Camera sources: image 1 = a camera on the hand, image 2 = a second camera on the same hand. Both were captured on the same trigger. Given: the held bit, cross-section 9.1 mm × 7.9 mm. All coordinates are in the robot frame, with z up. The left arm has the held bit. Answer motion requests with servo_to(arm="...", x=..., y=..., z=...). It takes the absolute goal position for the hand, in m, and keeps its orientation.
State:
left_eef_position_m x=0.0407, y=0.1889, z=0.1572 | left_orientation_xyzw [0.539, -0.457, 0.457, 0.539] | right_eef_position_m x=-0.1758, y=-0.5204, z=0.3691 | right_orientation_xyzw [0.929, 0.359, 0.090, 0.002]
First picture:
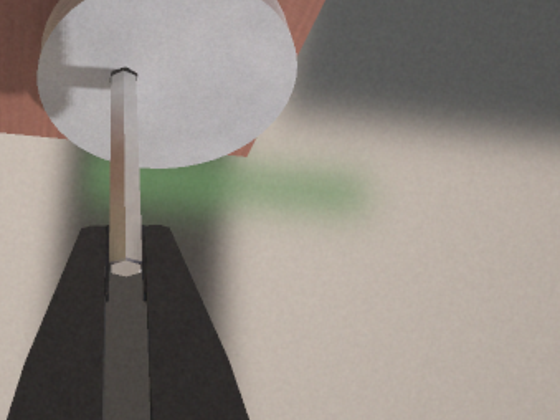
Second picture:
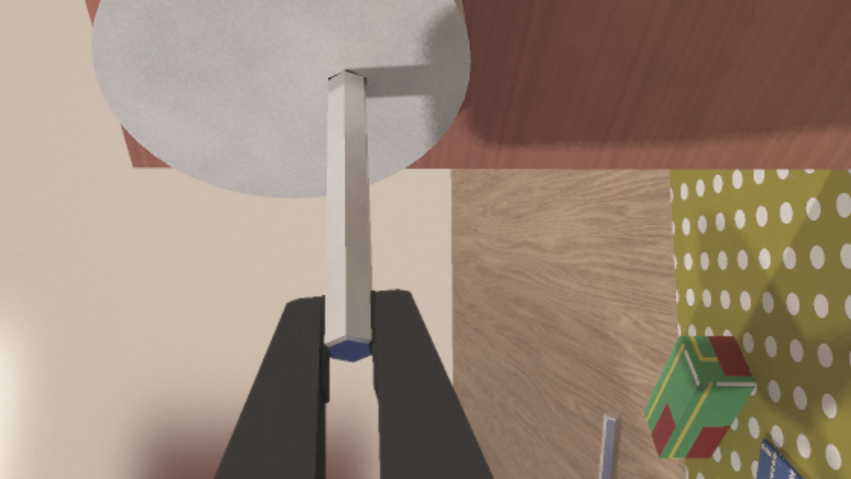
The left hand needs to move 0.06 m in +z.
servo_to(arm="left", x=0.0407, y=0.1889, z=0.2172)
